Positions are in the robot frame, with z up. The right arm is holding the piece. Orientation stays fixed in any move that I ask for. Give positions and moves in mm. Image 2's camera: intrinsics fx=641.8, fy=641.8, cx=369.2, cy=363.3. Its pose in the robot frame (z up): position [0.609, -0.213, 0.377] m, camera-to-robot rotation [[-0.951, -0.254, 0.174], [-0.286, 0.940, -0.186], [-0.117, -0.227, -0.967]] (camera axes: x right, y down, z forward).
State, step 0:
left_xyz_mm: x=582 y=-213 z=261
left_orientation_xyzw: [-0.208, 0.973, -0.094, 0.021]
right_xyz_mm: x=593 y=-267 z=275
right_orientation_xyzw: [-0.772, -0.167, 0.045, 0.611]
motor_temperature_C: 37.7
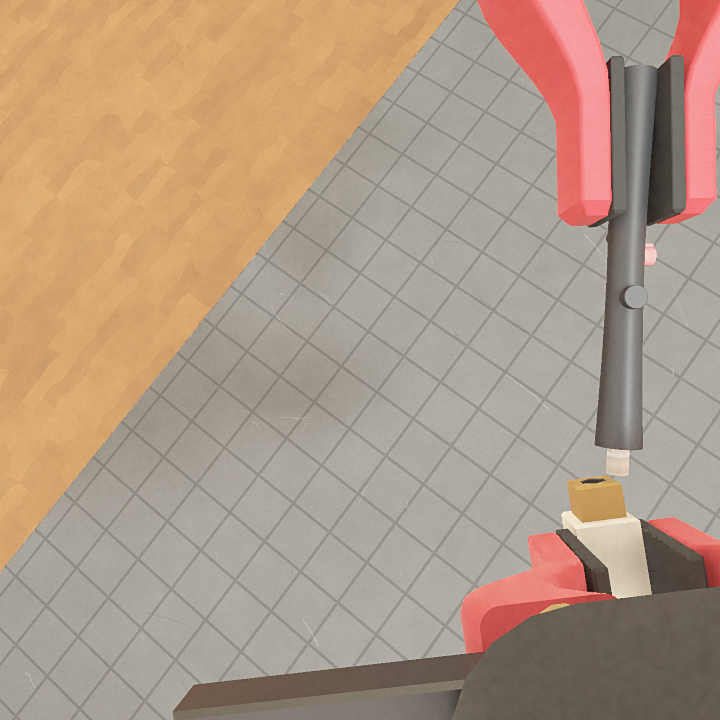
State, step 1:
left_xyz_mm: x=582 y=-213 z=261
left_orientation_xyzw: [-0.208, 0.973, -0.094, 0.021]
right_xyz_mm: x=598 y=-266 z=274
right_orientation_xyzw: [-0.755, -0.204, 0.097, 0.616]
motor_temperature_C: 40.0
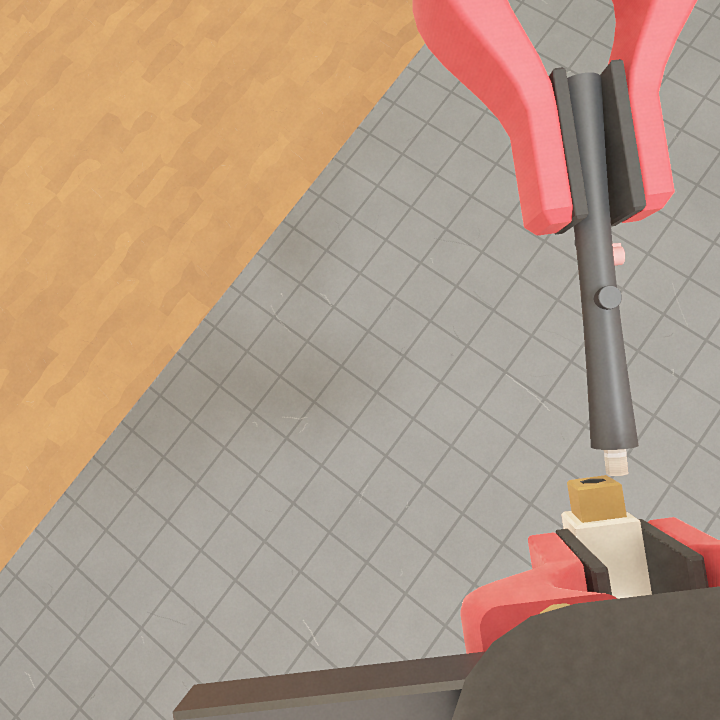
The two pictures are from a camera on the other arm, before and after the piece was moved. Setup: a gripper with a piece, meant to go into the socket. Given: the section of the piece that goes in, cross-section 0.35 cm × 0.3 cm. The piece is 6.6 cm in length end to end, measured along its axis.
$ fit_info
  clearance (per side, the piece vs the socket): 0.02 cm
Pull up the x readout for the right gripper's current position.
598 mm

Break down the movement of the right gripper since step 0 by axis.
x=5 y=1 z=-1

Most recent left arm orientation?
[-0.208, 0.973, -0.094, 0.021]
